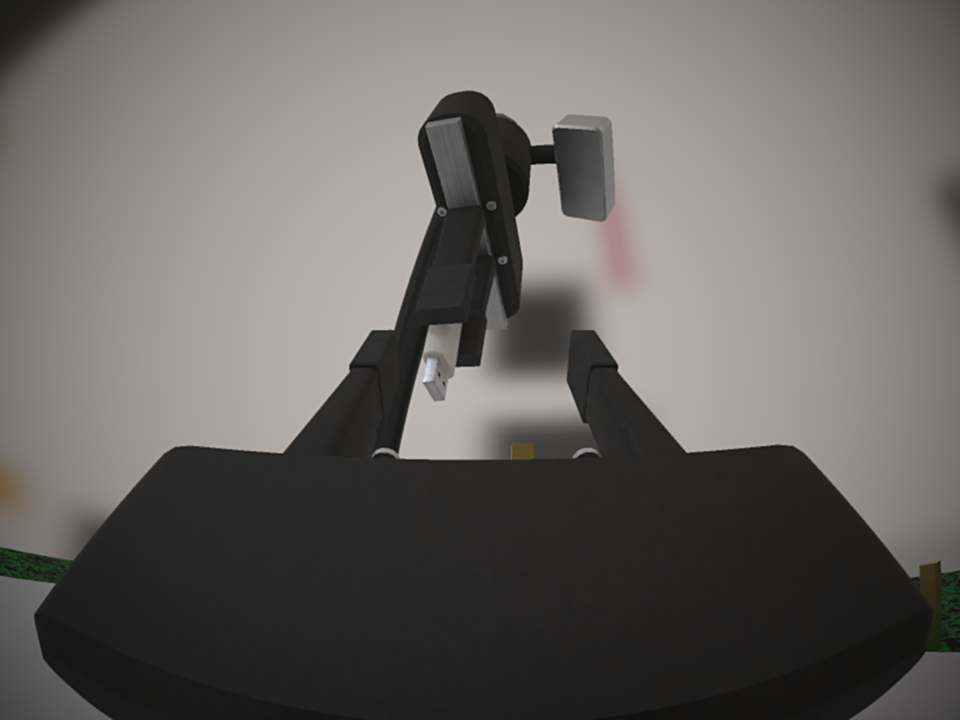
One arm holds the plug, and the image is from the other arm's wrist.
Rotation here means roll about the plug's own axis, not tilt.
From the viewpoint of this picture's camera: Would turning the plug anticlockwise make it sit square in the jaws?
no

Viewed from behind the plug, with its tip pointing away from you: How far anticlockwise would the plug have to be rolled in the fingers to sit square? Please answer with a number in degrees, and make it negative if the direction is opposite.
5
